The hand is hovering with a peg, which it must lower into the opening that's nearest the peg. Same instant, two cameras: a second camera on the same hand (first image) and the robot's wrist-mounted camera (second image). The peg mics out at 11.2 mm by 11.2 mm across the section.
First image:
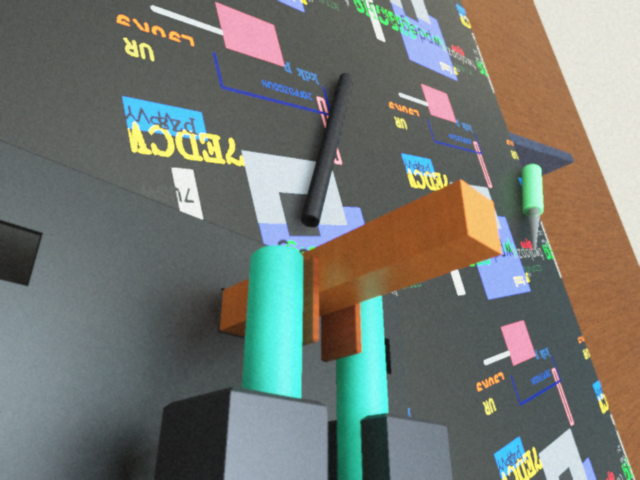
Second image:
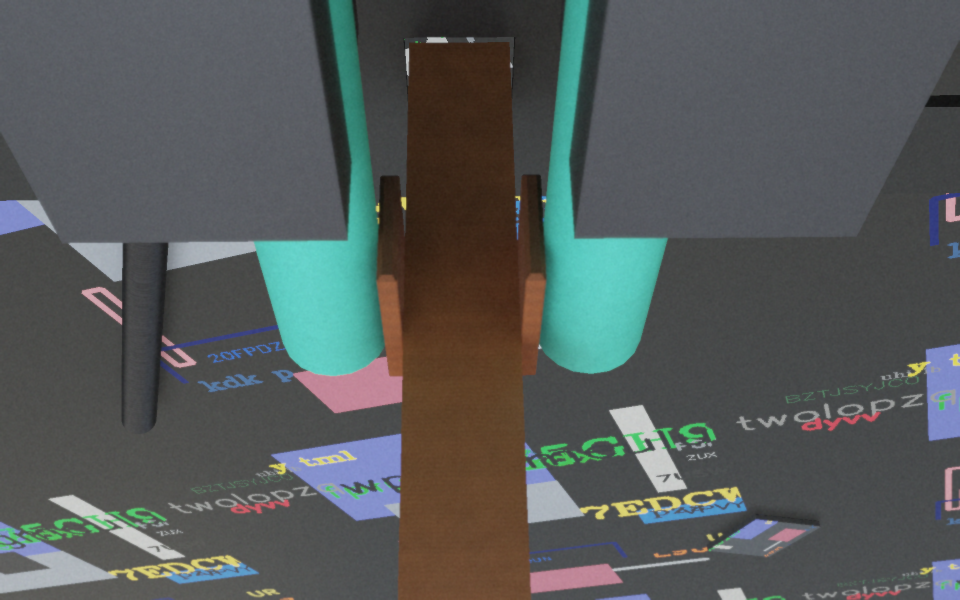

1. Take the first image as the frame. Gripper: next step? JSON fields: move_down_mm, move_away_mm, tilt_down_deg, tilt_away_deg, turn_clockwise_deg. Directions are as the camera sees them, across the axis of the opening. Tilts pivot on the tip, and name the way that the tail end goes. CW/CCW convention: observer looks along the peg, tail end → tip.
{"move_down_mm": 0.0, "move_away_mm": 0.0, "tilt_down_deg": 0, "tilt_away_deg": 0, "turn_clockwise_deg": 0}
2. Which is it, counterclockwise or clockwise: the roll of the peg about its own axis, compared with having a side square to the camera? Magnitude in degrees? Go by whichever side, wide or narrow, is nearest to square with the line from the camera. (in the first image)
Clockwise, 31°
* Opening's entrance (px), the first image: [238, 314]
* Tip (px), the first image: [238, 314]
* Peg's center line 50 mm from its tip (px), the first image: [379, 258]
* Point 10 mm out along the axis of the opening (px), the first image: [261, 305]
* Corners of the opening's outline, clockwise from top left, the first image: [221, 287], [258, 298], [255, 341], [217, 332]
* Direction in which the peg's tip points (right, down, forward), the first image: [-0.69, 0.33, 0.65]
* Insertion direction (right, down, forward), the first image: [-0.69, 0.33, 0.64]
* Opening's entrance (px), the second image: [459, 75]
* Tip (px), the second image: [459, 76]
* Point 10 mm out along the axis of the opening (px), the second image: [460, 143]
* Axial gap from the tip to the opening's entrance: 0.2 mm
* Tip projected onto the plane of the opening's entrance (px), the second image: [459, 75]
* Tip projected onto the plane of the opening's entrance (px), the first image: [238, 314]
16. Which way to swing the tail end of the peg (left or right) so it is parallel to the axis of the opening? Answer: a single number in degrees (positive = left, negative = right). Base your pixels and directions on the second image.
0
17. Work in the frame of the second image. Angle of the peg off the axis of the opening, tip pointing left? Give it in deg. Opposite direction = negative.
0
